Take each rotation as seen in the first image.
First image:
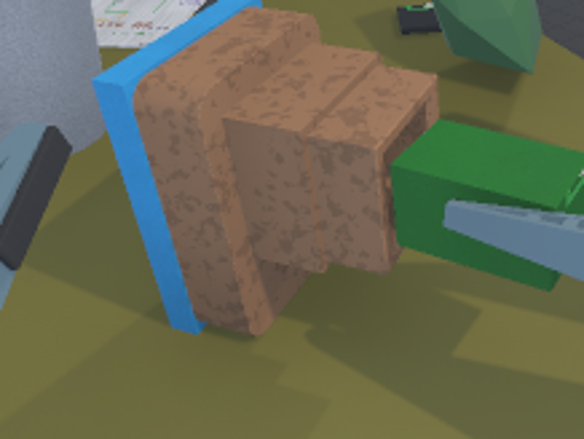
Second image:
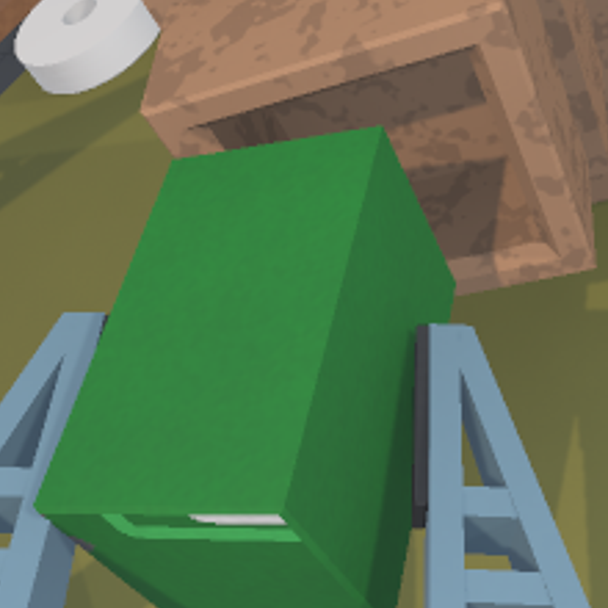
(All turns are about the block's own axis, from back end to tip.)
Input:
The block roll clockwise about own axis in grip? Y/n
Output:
no
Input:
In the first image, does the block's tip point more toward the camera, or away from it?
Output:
away
